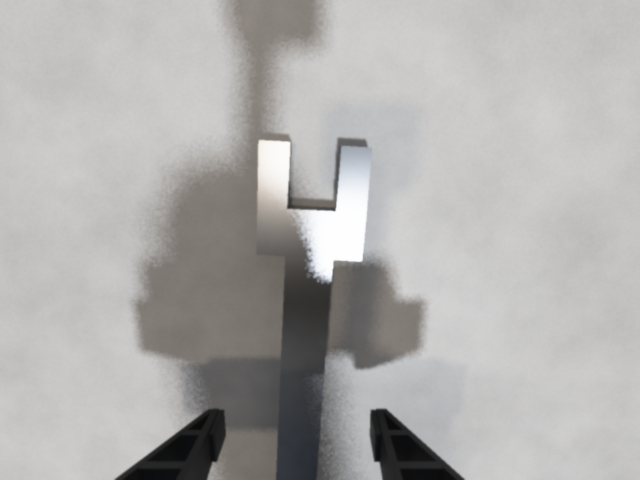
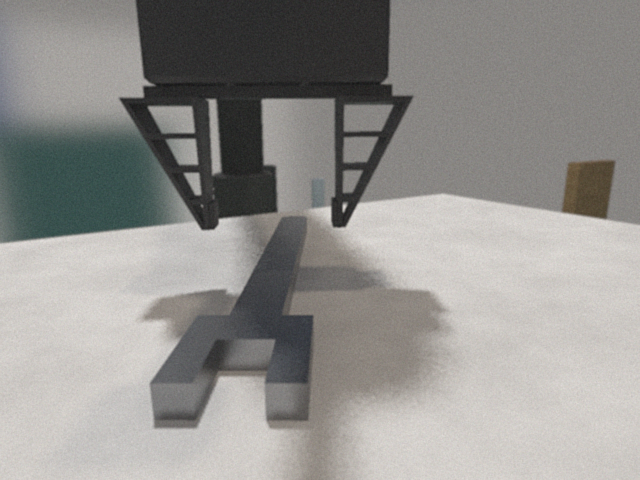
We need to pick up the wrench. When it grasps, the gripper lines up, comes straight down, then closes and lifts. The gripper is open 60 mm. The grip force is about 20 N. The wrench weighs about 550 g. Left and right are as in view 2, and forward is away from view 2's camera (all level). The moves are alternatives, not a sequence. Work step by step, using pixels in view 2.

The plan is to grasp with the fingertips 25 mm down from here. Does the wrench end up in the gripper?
Open fingertips: (220, 273) and (332, 270)
Their height above the table: 8 mm
Way in: clear.
The fingers overlap it by 4 mm from their tips.
Width at the pads: 20 mm
Once gripped, the pads press on it head-on.
Weight: about 550 g
Center of mass: (275, 275), 0 mm horizontally from the middle of where it's gripped
The pads can hold that.
Answer: Yes

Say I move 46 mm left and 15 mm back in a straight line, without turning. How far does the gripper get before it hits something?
Path of the gripper's tip: (274, 226) to (178, 234)
Height above the table: 33 mm to 33 mm
Nothing is in the way.
Answer: All the way

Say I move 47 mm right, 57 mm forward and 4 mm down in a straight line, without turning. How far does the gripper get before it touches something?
Path of the gripper's tip: (274, 226) to (355, 212)
Height above the table: 33 mm to 29 mm
Nothing is in the way.
Answer: All the way
